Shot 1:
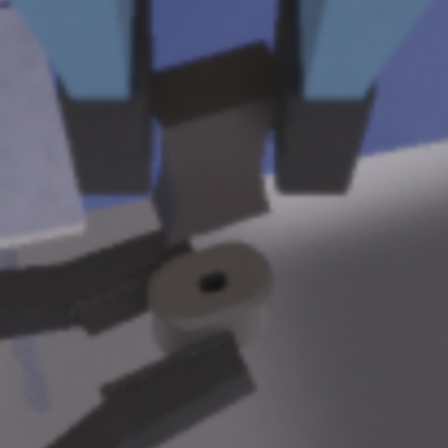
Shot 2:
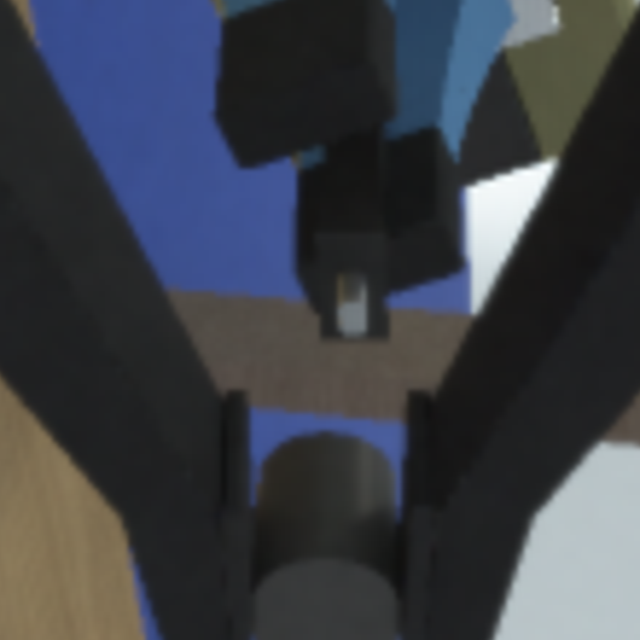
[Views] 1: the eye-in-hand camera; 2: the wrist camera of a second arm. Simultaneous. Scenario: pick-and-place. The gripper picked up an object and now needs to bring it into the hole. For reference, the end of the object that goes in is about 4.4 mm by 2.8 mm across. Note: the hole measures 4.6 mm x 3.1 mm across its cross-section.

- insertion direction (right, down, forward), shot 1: [0.00, 0.43, 0.90]
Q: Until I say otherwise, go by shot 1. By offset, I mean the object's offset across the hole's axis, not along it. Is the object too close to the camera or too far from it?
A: Too close
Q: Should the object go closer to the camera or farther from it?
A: Farther
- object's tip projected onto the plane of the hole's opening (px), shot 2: (353, 490)
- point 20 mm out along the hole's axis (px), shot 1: (215, 219)
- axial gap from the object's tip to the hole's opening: 23.5 mm
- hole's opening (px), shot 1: (213, 282)
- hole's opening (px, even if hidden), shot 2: (332, 503)
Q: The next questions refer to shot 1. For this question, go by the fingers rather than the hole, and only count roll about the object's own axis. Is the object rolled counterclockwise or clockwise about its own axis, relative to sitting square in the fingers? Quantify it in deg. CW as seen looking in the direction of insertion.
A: Unclear from this view: somewhere between 13° counterclockwise and 48° counterclockwise. A closer look or another angle would help.
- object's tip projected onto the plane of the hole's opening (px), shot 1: (208, 297)
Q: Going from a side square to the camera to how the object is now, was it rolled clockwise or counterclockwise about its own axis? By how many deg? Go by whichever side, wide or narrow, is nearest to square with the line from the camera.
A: Unclear from this view: probably between 12° clockwise and 26° counterclockwise. A closer look or another angle would help.
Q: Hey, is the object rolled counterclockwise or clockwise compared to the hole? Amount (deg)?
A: Unclear from this view: somewhere between 21° clockwise and 14° counterclockwise. A closer look or another angle would help.
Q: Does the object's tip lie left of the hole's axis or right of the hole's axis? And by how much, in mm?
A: left, 0.7 mm
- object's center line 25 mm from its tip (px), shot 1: (213, 111)
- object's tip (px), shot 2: (352, 318)
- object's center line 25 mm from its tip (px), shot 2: (353, 166)
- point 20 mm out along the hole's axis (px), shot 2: (333, 355)
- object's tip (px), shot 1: (210, 222)
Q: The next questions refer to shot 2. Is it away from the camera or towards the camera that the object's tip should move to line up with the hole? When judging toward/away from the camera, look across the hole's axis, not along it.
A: away
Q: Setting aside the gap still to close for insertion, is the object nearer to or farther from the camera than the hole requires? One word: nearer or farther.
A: nearer
